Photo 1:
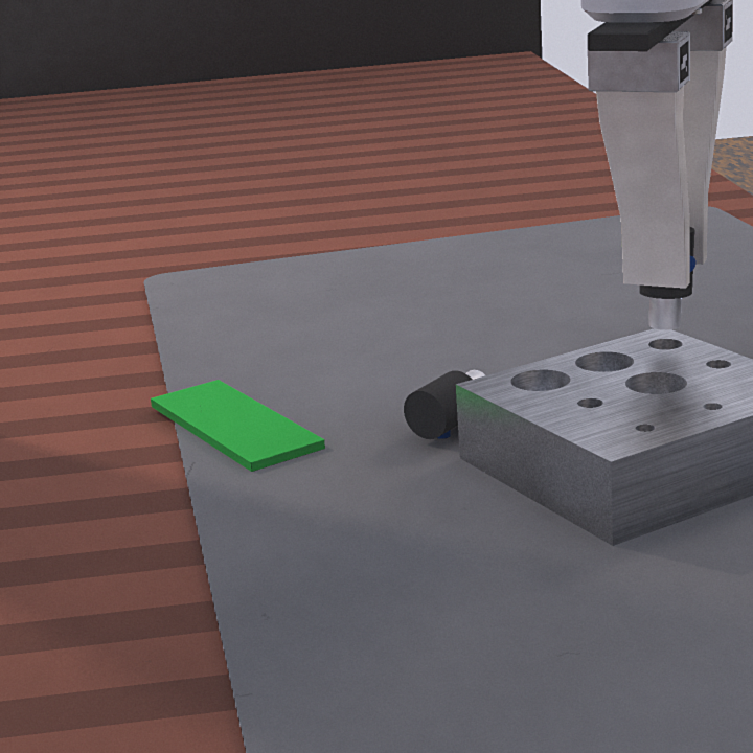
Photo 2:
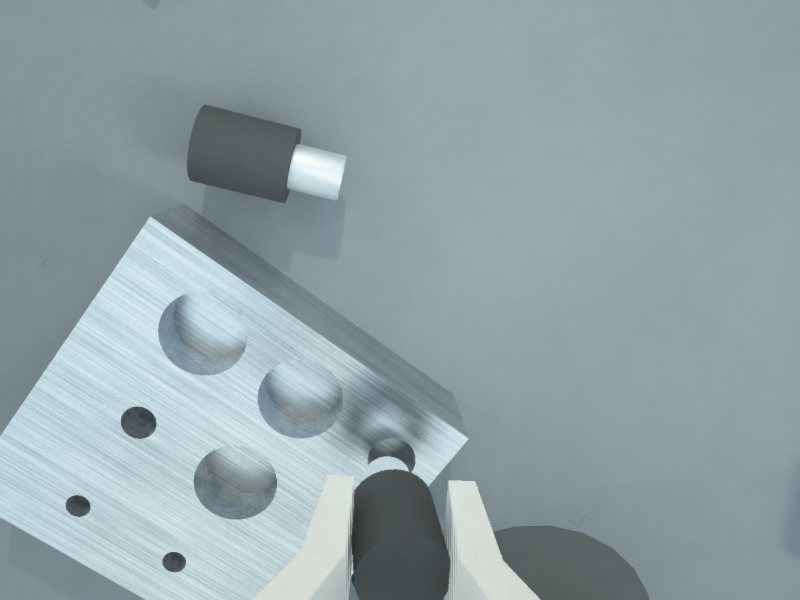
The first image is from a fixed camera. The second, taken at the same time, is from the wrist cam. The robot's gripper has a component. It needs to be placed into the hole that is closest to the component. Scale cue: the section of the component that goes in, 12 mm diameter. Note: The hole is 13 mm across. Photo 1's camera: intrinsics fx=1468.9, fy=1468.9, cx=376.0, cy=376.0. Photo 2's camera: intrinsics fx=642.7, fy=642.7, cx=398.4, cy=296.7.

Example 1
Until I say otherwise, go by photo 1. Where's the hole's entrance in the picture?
x=665, y=344
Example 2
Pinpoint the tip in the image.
x=664, y=325
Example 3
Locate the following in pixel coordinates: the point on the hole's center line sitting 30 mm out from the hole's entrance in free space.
x=665, y=269
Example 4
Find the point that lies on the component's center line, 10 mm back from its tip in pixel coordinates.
x=665, y=300
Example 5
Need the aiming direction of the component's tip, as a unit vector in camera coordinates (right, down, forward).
[0.03, 0.95, 0.30]
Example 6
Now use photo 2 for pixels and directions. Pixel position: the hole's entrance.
x=391, y=460
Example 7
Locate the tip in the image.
x=385, y=476
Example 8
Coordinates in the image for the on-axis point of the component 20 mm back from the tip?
x=394, y=523
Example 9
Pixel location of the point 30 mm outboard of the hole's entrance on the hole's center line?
x=397, y=526
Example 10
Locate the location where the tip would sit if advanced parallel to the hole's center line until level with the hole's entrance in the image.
x=384, y=460
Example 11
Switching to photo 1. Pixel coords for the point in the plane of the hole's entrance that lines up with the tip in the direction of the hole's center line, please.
x=664, y=345
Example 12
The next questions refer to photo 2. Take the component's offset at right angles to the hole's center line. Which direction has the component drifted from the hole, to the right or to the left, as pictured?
It has drifted to the left.
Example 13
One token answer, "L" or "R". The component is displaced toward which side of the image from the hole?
L
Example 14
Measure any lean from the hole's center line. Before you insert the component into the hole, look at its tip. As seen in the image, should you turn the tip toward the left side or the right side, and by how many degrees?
The right side, 3.4 degrees
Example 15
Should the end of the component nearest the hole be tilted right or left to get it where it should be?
right
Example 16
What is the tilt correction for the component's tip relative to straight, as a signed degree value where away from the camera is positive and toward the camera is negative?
+1.7°
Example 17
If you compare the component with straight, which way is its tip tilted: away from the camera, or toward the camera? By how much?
Toward the camera, 1.7 degrees
